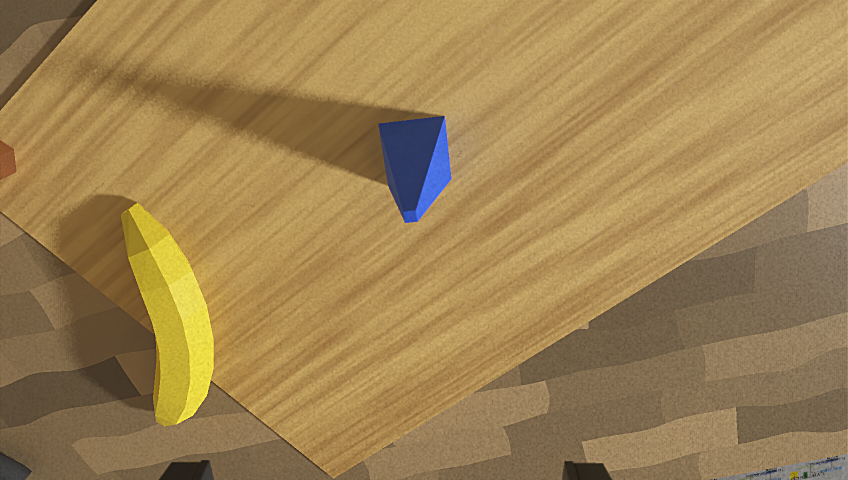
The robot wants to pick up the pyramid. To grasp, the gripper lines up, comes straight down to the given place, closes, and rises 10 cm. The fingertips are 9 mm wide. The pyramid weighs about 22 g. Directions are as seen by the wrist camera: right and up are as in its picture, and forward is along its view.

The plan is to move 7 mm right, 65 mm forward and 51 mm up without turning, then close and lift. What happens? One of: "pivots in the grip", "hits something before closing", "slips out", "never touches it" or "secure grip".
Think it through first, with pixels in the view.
Open fingertips: (306, 241) and (535, 241)
Their height above the table: 78 mm
Way in: clear.
Between the pads: nothing. They close 6 mm short of it.
Answer: never touches it

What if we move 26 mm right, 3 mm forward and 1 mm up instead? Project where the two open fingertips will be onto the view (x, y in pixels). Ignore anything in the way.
(335, 464) and (675, 465)

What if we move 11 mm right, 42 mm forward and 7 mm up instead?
(304, 392) and (566, 393)

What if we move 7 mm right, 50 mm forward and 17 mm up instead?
(295, 351) and (544, 351)

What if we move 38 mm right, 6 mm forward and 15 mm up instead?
(388, 397) and (722, 397)

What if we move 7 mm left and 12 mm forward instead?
(202, 453) and (520, 454)

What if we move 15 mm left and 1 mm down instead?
(145, 478) and (492, 479)

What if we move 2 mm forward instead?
(216, 469) and (560, 470)
